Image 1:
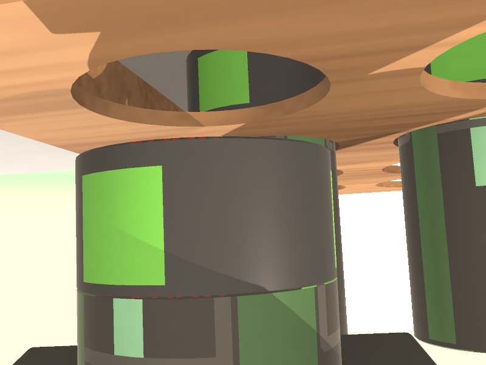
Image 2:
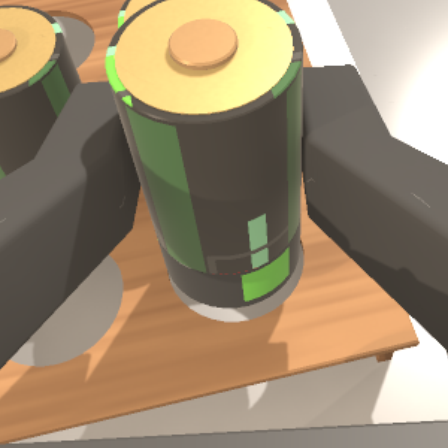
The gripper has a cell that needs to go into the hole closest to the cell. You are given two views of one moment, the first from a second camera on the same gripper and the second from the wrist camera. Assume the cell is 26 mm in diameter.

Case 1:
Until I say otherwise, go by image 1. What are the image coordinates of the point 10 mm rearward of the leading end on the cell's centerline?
[208, 252]

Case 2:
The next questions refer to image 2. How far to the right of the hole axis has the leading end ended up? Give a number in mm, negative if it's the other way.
-0.3

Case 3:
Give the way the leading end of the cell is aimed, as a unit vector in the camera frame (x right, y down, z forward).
[0.05, 0.61, 0.79]

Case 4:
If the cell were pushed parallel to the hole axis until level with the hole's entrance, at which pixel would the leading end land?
[234, 263]

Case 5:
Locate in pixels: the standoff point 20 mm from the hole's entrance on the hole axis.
[226, 202]

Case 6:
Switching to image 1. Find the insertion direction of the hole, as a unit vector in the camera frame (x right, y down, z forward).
[-0.05, -0.99, 0.12]

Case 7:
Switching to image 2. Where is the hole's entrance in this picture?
[235, 256]

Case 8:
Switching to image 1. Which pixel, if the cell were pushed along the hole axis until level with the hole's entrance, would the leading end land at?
[202, 93]

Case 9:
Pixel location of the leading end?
[205, 156]

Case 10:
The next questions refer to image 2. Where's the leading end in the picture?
[232, 246]

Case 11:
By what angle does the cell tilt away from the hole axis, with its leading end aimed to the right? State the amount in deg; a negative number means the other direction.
-1

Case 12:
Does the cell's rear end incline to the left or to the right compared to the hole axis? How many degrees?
1 degree right

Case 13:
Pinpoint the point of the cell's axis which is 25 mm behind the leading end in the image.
[220, 165]

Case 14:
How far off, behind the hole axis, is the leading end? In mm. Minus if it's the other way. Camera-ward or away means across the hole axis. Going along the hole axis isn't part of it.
-1.5

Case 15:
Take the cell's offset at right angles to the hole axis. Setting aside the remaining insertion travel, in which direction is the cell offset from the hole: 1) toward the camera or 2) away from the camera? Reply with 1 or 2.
1

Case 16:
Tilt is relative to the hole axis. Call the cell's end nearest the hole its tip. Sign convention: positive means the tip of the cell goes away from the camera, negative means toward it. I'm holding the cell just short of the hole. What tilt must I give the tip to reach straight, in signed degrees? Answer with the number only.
2

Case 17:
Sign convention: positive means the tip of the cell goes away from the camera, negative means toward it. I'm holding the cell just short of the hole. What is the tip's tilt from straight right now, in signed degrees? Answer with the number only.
-2

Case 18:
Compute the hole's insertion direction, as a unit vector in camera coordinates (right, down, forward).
[0.06, 0.59, 0.81]

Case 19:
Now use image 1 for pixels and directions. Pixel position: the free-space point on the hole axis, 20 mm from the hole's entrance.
[210, 282]

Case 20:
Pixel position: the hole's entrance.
[203, 97]
